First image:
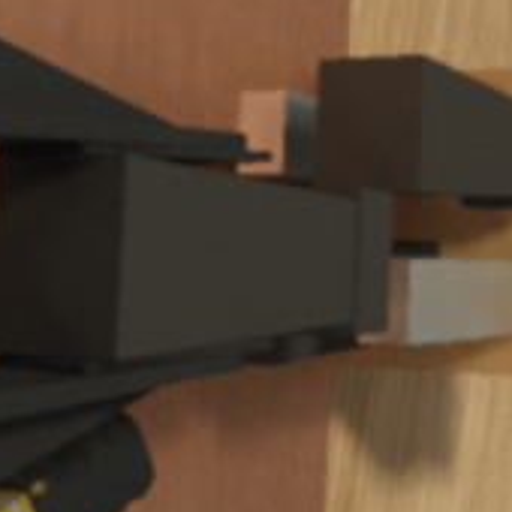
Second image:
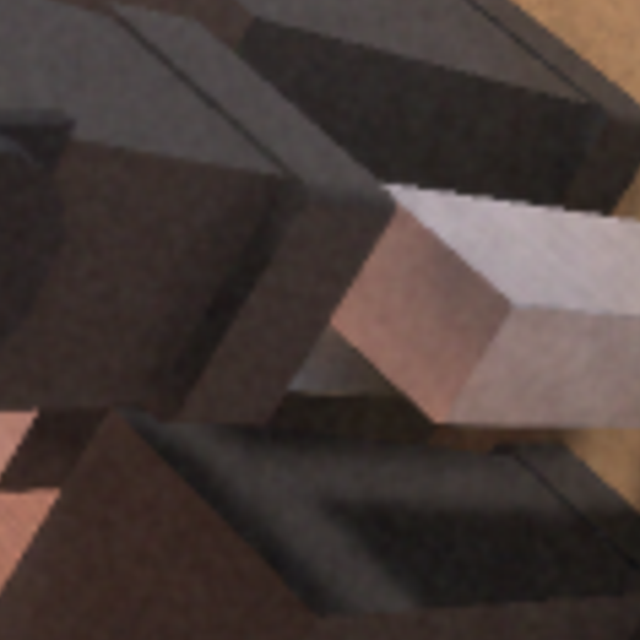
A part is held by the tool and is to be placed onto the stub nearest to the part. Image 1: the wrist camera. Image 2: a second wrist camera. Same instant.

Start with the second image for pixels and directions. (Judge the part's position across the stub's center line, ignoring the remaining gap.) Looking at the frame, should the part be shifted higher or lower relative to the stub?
Lower
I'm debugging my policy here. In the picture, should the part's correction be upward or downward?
Downward
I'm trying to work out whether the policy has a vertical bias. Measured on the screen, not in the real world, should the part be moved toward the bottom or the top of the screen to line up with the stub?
Bottom
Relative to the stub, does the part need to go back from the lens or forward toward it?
Forward toward the lens, 5.1 mm.
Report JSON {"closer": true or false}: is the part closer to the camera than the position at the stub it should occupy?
{"closer": false}
